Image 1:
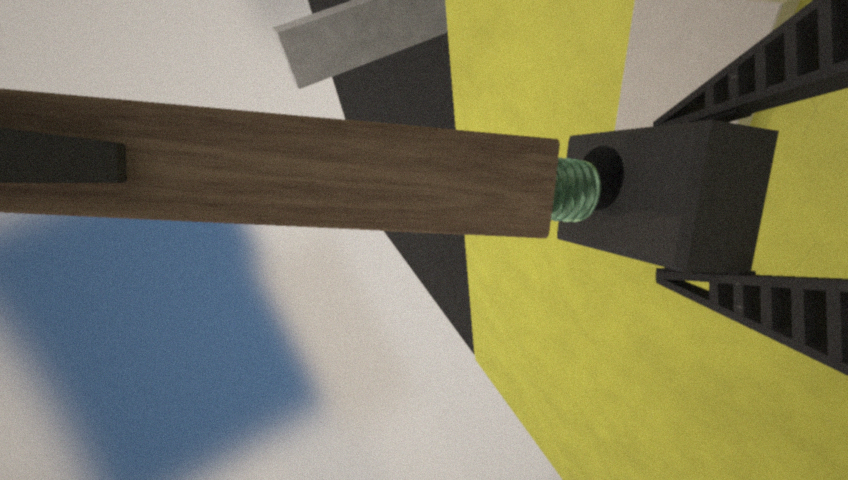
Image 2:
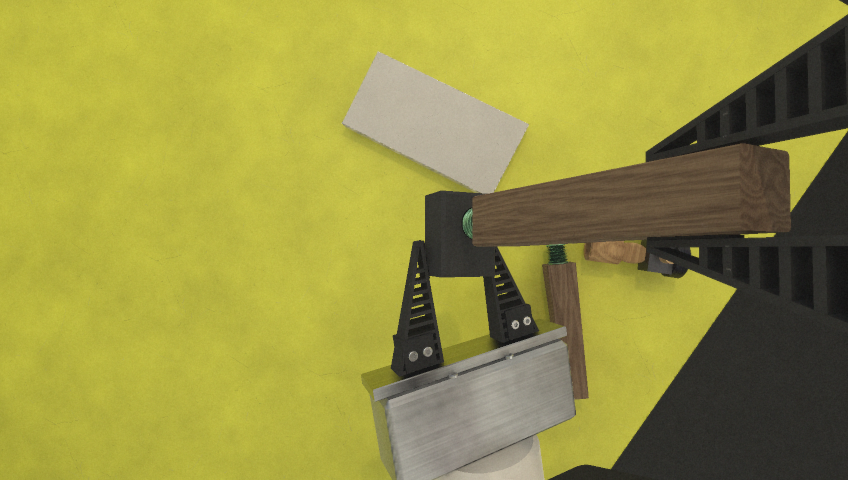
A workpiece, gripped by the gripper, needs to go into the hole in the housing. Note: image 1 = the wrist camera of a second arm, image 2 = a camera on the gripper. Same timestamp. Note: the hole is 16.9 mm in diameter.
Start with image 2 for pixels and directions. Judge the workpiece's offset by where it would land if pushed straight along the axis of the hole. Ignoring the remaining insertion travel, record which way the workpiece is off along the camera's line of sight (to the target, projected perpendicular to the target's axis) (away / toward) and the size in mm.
Toward, 4 mm
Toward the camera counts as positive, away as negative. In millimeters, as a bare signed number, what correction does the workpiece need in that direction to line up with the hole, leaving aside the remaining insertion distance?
-4
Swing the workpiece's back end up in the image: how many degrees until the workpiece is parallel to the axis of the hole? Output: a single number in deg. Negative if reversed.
-0.1
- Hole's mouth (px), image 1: (598, 178)
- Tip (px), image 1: (579, 191)
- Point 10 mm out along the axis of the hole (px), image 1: (566, 175)
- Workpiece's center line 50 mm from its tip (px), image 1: (389, 178)
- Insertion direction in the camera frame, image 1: [0.94, 0.02, 0.33]
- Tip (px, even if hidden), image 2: (475, 224)
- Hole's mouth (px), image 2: (476, 223)
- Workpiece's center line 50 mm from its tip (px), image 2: (544, 215)
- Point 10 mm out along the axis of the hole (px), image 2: (486, 222)
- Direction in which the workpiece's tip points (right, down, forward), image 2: [-0.39, 0.02, 0.92]
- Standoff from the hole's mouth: 6 mm
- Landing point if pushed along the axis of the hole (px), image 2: (469, 224)
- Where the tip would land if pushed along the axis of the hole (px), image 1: (598, 192)
